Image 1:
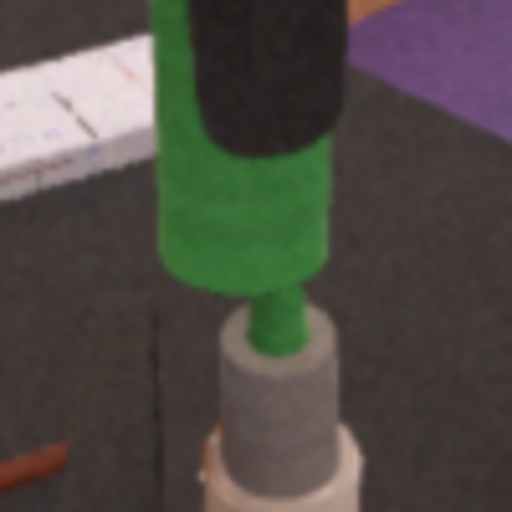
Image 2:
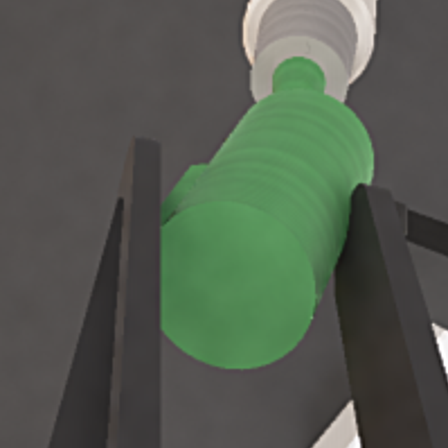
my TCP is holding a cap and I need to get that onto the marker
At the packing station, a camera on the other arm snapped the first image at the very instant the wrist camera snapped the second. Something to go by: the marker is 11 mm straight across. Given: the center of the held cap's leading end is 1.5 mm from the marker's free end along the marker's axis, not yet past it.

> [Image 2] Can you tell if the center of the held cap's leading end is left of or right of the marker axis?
Right
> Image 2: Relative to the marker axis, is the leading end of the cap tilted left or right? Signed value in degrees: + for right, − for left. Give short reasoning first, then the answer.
Leading end at x=303, y=156
30 mm back along its center line: x=234, y=275
If it were straight, that would be at x=279, y=305
The difference has a component of 49.2 px left
At about 12.88 px/mm, that's 49.2 / 12.88 = 3.8 mm
Its tail end leans asin(3.8 / 30) = 7° that way, so its leading end points right
Answer: 7
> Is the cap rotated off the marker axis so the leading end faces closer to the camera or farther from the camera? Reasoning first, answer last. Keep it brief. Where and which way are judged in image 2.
If it were straight, the cap would be seen about 23° from end-on
It's seen about 21° from end-on
Its tail end leans 23 - 21 = 2° closer to the camera, so its leading end points farther from the camera
Answer: Farther
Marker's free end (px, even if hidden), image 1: x=276, y=247
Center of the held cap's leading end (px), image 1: x=243, y=252
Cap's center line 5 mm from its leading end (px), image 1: x=243, y=198
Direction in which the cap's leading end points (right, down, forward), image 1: [0.05, 0.87, 0.49]
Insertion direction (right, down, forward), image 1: [0.08, 0.80, 0.60]
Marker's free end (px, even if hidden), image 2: x=292, y=117
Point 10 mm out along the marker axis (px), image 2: x=284, y=157
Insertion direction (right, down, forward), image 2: [0.15, -0.25, 0.96]
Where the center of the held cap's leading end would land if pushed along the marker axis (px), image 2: x=304, y=150
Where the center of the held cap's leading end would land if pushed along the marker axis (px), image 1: x=244, y=266
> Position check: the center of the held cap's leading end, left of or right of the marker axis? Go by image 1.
Left
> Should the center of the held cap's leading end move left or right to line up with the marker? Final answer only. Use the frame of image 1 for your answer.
Right
